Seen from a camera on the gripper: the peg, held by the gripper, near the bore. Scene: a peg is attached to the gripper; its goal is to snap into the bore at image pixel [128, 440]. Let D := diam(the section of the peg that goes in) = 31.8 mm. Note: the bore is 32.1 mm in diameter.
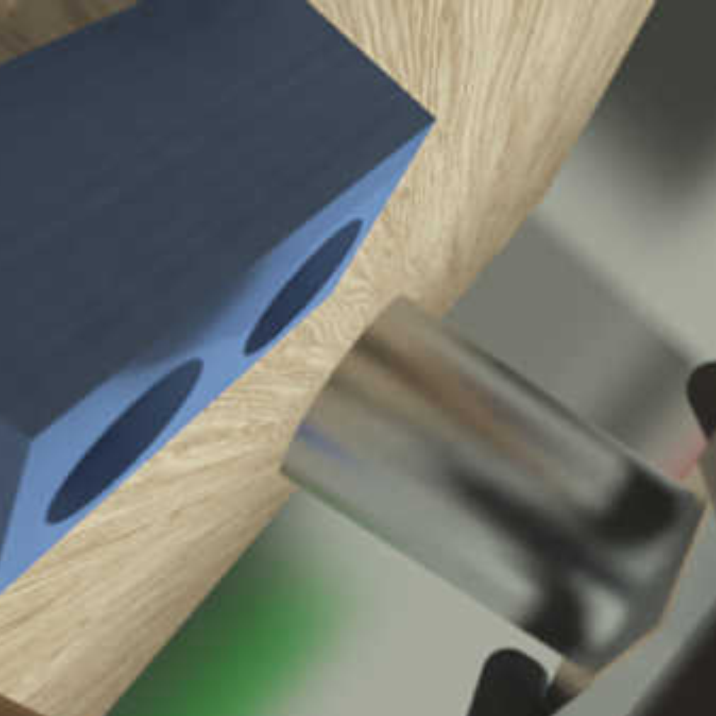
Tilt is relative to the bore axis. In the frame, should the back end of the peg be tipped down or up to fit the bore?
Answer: down
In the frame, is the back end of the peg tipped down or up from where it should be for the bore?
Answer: up
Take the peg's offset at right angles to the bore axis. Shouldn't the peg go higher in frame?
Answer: No
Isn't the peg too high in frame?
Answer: Yes
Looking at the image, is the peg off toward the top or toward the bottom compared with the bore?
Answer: It's off toward the top of the image.
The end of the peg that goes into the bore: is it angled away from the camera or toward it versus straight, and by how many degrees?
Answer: Away from the camera, 5°
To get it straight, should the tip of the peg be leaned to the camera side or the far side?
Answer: Lean it 5° to the camera side.
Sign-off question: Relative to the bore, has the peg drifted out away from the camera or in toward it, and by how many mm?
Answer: In toward the camera, 11 mm
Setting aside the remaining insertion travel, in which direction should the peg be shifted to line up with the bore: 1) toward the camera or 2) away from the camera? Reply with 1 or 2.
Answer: 2
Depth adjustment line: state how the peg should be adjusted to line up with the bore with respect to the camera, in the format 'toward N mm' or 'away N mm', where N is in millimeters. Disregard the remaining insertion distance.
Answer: away 11 mm
